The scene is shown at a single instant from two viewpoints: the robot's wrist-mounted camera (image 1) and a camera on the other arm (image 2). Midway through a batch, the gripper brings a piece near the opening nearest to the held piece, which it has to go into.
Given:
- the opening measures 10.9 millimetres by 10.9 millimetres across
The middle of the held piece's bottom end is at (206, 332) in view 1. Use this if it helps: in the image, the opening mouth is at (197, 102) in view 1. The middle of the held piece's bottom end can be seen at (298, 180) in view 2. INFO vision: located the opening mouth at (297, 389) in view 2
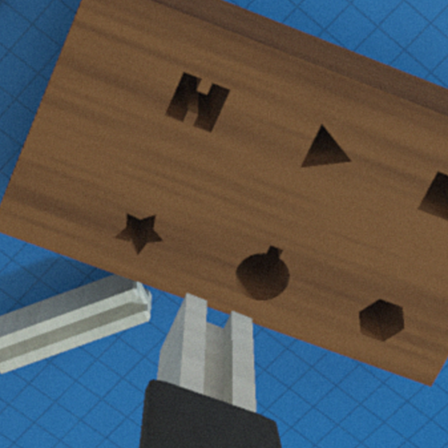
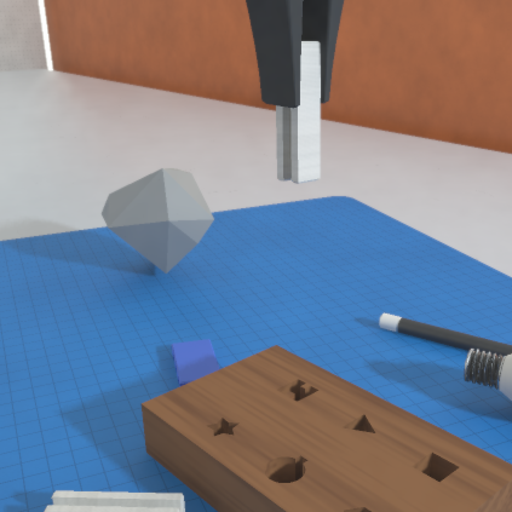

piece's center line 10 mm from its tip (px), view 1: (204, 377)
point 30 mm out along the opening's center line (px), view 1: (198, 168)
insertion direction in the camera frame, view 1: [0.00, -0.28, 0.96]
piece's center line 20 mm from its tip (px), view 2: (298, 114)
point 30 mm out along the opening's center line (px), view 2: (297, 314)
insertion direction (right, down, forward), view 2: [0.01, 0.92, 0.40]
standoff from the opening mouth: 76.7 mm
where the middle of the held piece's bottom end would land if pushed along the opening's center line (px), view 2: (299, 391)
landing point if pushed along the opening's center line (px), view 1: (200, 104)

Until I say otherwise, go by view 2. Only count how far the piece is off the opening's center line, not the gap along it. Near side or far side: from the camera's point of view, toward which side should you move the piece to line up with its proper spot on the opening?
Far side

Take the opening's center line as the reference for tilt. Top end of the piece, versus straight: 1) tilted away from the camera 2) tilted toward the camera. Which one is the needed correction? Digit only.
2

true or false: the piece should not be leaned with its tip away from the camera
false
